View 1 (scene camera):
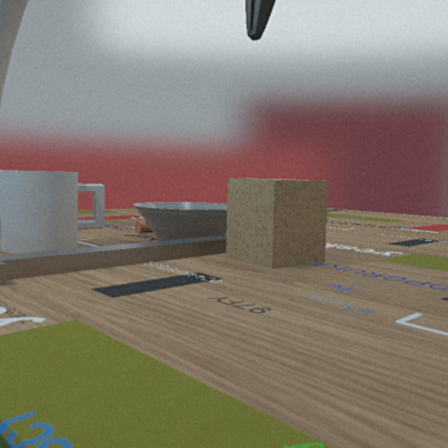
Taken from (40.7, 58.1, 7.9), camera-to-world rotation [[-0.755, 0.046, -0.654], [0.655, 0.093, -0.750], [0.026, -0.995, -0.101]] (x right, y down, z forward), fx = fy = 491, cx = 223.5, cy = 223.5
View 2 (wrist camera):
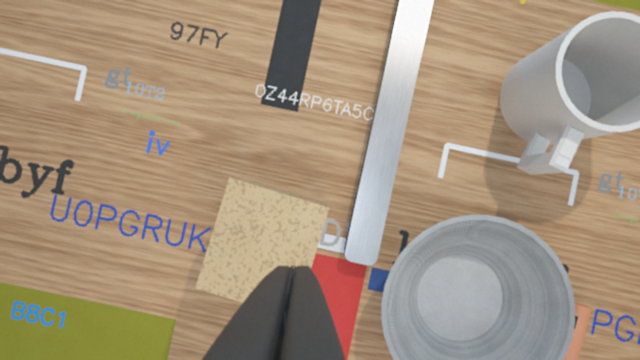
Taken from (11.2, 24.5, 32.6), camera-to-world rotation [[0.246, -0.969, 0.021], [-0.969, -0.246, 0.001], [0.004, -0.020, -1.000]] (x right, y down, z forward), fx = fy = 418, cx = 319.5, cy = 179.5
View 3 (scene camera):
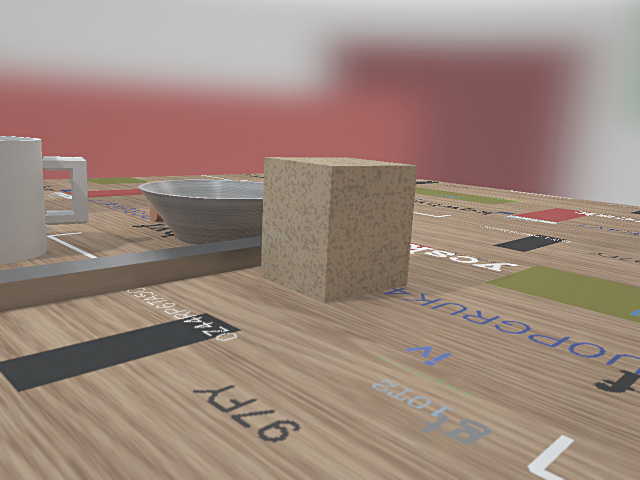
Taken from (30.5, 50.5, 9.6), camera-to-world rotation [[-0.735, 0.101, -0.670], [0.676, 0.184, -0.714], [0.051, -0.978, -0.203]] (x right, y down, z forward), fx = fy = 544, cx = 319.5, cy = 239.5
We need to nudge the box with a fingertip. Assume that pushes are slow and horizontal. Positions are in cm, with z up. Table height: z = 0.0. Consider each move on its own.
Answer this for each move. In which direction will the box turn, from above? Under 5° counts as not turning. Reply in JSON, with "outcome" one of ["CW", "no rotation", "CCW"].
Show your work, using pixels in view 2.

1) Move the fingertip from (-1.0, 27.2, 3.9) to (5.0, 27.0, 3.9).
Center of mass: (269, 240)
Path: (234, 351) to (260, 266)
Looking along the push, its line passes 0.1 cm left of the center of mass.
That leaves almost no lever to turn it.
Answer: {"outcome": "no rotation"}

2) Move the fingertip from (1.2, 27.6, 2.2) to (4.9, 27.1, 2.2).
Center of mass: (269, 240)
Path: (242, 311) to (261, 262)
Looking along the push, its line passes 0.1 cm left of the center of mass.
That leaves almost no lever to turn it.
Answer: {"outcome": "no rotation"}
